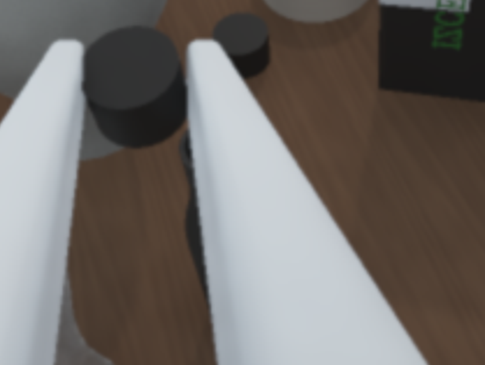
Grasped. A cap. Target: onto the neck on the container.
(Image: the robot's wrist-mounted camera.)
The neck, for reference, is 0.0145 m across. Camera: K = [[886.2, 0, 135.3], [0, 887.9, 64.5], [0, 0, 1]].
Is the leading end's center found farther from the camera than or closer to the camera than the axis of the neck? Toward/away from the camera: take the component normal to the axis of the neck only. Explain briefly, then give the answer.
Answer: Leading end at [142, 107], neck at [211, 144]
Gap along the axis ≈ 21.5 mm
Pushed straight on, it lands at [161, 165]
Its miss has a component of 6.5 px closer to the camera
Scale that way ≈ 3.79 px/mm
Offset = 6.5 / 3.79 = 1.7 mm
So: closer
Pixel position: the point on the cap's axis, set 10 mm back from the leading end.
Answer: [132, 78]
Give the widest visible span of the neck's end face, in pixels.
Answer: 66
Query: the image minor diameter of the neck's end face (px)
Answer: 54
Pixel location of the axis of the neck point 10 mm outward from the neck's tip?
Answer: [204, 118]
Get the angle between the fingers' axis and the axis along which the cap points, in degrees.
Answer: 61
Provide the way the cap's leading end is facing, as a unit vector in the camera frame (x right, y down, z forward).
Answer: [0.21, 0.60, 0.77]
